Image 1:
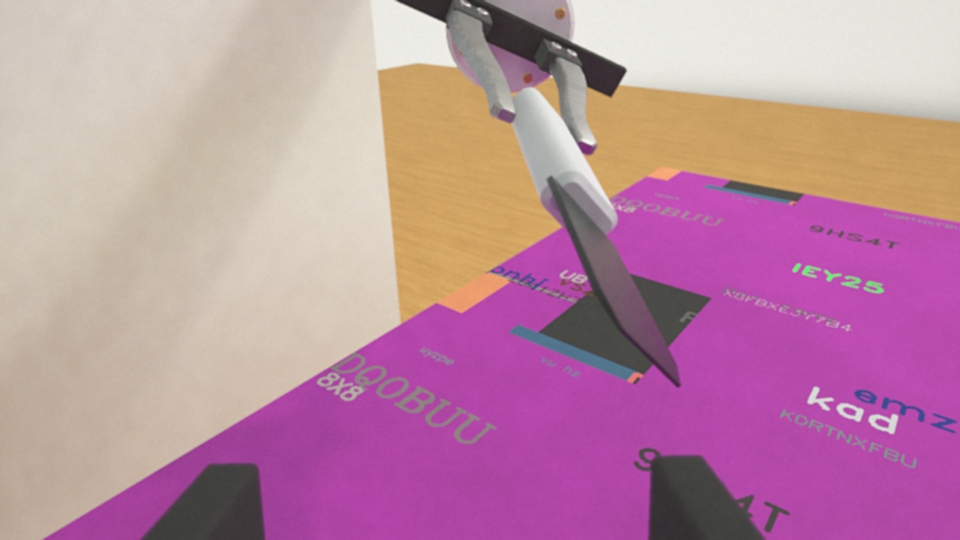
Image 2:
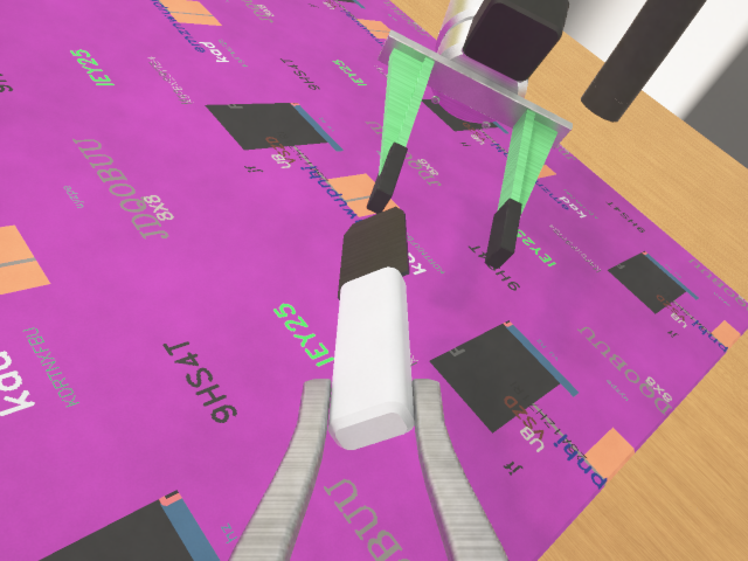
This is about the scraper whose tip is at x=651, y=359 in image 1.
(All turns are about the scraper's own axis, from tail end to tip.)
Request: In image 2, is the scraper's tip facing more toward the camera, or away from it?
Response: Away

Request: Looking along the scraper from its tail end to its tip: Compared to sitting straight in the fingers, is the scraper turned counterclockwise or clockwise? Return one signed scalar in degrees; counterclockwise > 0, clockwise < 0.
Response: 25
